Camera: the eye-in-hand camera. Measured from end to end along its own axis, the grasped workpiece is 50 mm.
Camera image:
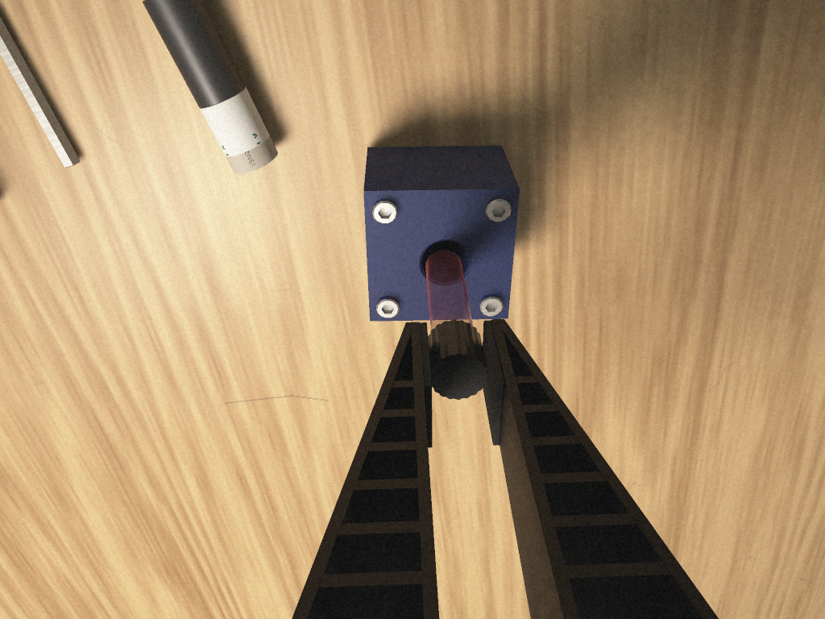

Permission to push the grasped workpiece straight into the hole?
Yes. It's lined up and straight, so slide it straight in.

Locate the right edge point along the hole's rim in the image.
(469, 259)

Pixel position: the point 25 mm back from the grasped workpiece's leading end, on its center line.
(450, 313)

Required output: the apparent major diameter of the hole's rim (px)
48

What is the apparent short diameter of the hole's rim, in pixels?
41

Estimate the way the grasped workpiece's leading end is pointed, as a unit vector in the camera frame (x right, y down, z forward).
[-0.02, -0.54, 0.84]

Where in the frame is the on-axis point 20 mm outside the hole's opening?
(451, 300)

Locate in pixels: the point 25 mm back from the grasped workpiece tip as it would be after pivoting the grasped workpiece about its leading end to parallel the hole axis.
(450, 313)

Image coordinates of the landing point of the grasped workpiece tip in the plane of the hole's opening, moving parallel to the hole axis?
(443, 262)
